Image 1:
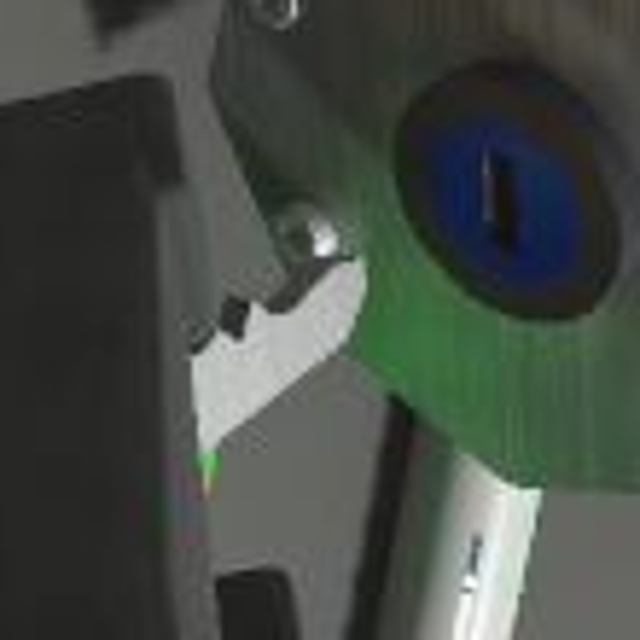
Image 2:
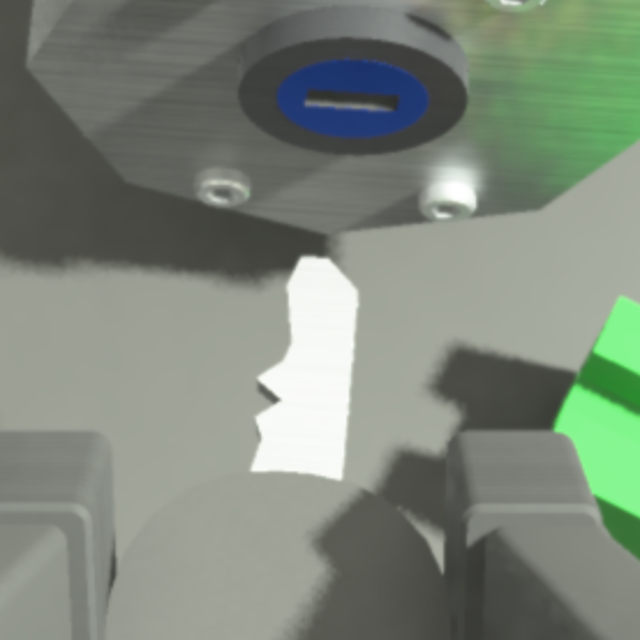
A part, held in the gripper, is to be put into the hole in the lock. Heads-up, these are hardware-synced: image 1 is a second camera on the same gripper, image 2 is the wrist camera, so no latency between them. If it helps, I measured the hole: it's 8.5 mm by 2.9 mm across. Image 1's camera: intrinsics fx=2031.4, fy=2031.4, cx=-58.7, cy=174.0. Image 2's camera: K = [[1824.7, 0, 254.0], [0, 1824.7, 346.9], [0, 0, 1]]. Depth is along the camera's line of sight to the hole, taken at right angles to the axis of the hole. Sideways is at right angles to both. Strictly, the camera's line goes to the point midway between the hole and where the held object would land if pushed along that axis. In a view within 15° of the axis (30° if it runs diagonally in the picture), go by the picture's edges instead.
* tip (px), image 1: (351, 269)
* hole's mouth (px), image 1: (501, 202)
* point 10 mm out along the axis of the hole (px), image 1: (417, 260)
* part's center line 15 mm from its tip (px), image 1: (222, 366)
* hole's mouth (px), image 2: (352, 99)
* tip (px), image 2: (314, 265)
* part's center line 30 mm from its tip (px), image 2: (283, 584)
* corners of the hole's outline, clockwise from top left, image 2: (307, 88), (400, 94), (396, 111), (305, 104)
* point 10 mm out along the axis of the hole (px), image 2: (348, 197)
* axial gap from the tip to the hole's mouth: 16.8 mm
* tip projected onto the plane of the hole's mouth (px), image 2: (322, 99)
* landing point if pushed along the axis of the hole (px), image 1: (496, 170)

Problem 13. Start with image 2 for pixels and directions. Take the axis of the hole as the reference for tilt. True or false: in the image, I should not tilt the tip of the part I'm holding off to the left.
False

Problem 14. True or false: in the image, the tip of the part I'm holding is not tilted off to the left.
True

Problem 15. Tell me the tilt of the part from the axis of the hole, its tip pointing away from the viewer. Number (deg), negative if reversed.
6

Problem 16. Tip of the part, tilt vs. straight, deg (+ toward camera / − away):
-6°

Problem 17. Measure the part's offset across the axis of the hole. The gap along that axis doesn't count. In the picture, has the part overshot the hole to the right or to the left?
It has overshot to the left.

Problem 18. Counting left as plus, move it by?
-2.8 mm

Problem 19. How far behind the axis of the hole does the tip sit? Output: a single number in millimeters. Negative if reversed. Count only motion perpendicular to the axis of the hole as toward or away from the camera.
0.1
